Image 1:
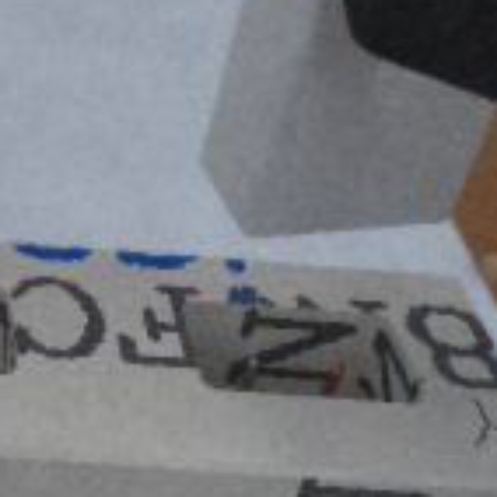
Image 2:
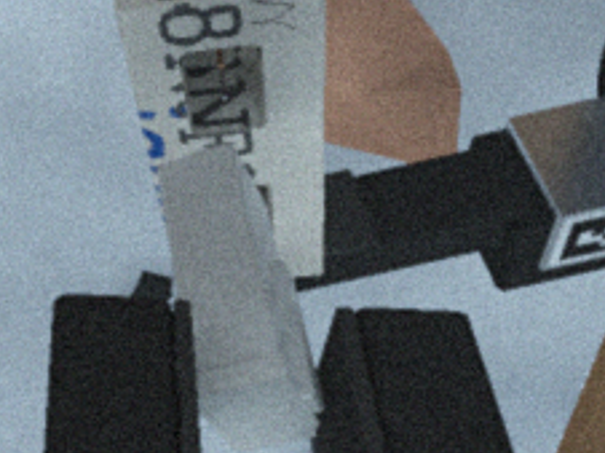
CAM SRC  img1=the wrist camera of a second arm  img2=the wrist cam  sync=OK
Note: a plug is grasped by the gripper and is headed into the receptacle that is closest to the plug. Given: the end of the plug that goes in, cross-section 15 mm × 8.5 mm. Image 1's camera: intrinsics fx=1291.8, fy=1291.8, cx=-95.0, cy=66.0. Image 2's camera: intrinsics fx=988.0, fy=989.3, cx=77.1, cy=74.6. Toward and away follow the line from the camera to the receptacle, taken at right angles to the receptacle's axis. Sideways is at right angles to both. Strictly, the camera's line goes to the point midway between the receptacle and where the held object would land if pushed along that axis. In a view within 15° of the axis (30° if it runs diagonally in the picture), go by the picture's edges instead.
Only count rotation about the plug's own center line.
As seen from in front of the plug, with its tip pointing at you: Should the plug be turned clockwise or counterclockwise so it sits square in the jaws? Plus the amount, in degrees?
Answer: 25° counterclockwise
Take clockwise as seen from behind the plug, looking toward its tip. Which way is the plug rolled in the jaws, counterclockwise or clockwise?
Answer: counterclockwise
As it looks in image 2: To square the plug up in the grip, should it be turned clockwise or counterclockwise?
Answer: clockwise
